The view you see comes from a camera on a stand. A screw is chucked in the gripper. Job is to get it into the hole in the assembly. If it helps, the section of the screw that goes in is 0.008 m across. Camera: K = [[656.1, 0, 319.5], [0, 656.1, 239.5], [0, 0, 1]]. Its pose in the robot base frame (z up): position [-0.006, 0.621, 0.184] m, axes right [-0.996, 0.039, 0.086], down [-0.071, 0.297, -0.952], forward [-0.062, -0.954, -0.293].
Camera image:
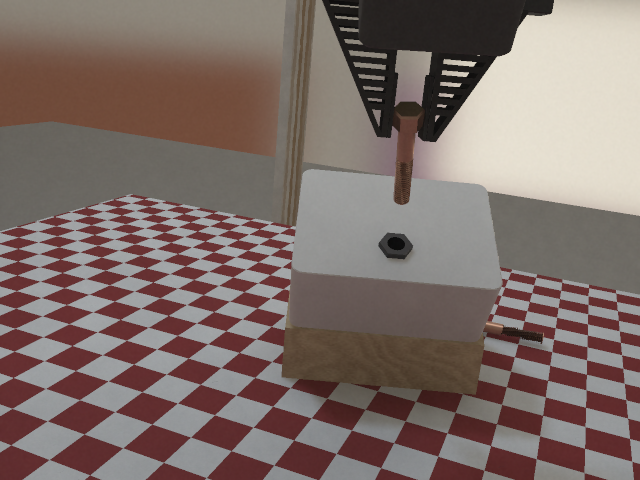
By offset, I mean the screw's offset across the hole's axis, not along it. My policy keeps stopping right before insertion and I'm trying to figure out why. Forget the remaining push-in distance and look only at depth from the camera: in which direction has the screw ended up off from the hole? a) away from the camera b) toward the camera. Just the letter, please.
b

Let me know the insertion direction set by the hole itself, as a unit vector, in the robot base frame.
[-0.03, -0.50, -0.87]
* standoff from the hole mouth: 32 mm

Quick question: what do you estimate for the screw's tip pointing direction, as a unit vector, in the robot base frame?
[-0.12, -0.49, -0.86]

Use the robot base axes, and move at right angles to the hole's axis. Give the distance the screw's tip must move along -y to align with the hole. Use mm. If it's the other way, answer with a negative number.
1
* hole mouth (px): (396,243)

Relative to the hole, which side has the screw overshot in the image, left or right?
Left
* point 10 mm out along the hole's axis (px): (399,230)
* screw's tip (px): (401,199)

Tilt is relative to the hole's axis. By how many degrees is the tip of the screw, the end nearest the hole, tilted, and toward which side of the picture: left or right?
5.3° to the right

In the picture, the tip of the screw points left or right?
right
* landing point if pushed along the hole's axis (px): (391,244)
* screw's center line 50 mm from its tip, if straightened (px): (419,114)

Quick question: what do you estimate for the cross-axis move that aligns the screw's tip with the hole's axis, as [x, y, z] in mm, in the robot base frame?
[-2.4, -0.9, 0.6]
